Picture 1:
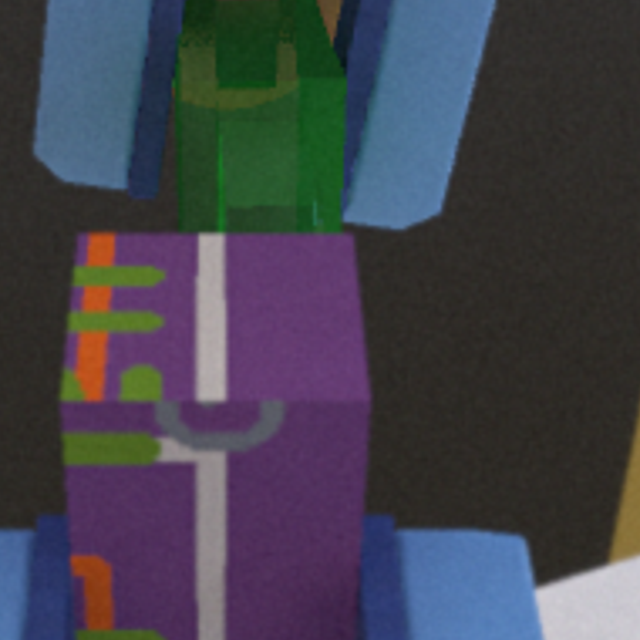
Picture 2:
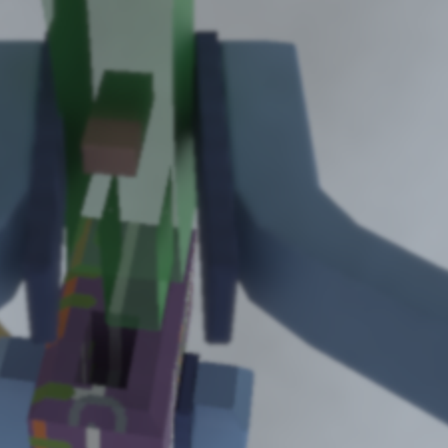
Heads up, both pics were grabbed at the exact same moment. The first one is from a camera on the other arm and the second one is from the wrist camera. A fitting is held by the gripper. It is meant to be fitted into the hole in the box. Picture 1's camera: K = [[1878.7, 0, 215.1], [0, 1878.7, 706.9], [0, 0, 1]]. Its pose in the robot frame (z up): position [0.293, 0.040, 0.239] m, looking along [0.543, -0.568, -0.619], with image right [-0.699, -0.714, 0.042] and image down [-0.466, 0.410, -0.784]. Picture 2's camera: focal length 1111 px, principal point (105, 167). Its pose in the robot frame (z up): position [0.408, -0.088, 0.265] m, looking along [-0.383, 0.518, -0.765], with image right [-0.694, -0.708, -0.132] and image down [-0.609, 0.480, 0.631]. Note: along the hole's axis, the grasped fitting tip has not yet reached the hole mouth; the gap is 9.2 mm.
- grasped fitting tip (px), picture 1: (271, 274)
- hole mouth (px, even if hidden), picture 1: (213, 361)
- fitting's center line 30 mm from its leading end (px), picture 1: (241, 48)
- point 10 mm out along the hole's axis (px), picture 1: (213, 264)
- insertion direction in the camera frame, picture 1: [0.00, 0.68, -0.73]
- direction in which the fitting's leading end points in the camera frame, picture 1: [0.04, 0.68, -0.74]
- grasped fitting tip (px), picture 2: (140, 292)
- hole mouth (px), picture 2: (108, 348)
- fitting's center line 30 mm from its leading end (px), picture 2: (126, 33)
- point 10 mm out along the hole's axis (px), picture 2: (106, 283)
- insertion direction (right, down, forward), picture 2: [0.01, 0.72, 0.70]
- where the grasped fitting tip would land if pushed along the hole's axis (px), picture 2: (140, 351)
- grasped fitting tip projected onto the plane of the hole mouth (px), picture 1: (275, 364)
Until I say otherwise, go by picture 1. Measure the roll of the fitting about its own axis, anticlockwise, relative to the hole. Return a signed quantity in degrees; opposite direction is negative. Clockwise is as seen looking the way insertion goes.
-1
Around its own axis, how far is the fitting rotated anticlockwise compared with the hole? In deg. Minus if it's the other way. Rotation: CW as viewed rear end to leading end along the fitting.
-1
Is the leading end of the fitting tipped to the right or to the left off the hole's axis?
right
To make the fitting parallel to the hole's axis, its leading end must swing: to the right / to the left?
left
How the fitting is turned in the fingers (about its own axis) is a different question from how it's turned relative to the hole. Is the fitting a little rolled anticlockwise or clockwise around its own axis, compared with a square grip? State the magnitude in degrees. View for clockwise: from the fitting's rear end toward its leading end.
clockwise, 10°
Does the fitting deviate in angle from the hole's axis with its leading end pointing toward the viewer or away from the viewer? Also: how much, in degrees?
0°
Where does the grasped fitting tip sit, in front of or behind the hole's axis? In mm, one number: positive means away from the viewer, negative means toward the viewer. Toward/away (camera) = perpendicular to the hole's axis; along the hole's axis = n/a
0
